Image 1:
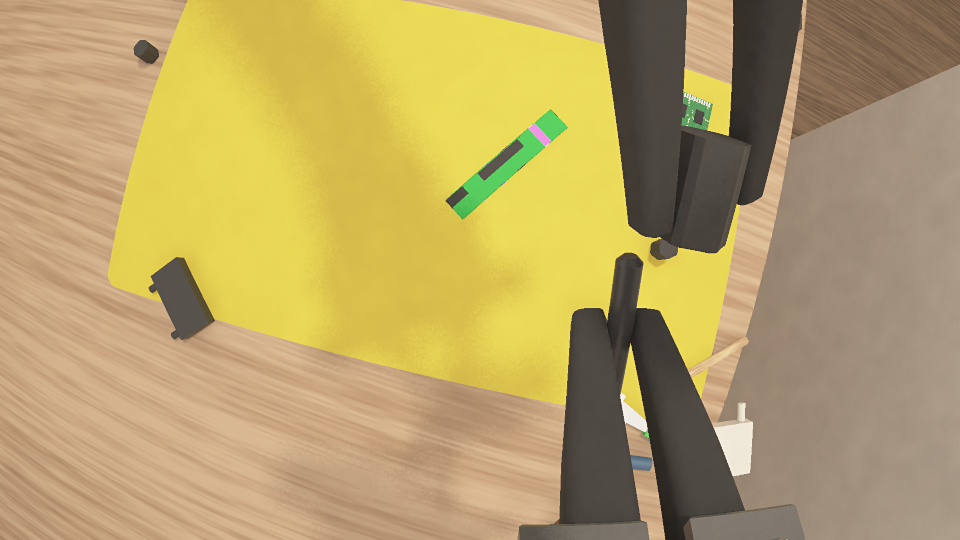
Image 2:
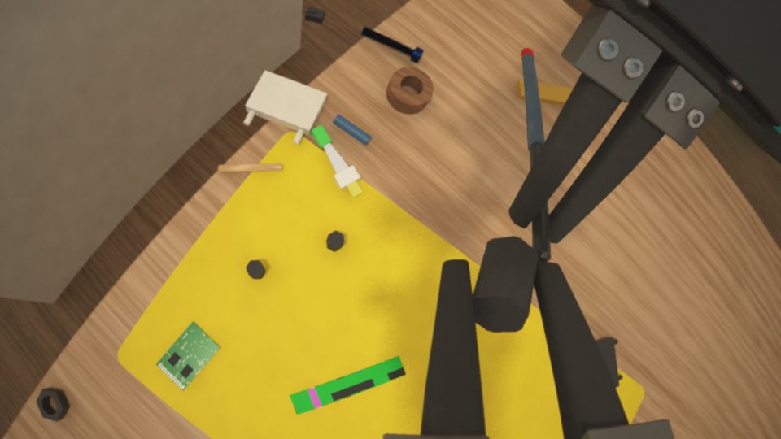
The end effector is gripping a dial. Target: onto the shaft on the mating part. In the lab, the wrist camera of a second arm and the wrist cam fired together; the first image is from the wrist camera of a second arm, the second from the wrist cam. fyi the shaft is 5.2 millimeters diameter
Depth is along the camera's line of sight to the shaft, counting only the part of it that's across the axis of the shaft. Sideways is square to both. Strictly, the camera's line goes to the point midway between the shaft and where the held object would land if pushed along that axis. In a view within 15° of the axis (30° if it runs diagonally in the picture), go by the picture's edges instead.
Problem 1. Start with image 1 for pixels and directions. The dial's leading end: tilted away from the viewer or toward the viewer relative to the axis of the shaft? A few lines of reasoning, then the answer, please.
If it were straight, the dial would be seen about 69° from end-on
It's seen about 73° from end-on
Its tail end leans 73 - 69 = 4° away from the viewer, so its leading end points toward the viewer
Answer: Toward
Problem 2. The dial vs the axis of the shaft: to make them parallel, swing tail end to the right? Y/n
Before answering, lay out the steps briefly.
Leading end at (687, 238)
10 mm back along its center line: (701, 184)
If it were straight, that would be at (696, 184)
The difference has a component of 5.0 px to the right
At about 5.69 px/mm, that's 5.0 / 5.69 = 0.9 mm
Its tail end leans asin(0.9 / 10) = 5° that way, so its leading end points to the left
Answer: No
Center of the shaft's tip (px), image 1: (630, 255)
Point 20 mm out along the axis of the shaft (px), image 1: (643, 145)
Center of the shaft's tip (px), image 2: (541, 260)
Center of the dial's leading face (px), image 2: (510, 255)
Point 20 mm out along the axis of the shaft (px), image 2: (541, 323)
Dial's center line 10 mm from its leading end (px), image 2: (504, 285)
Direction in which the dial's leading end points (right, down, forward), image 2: [0.32, -0.65, 0.69]
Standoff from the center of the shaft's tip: 3.8 mm
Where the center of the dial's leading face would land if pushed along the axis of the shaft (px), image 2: (510, 244)
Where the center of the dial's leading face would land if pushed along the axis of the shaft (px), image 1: (684, 257)
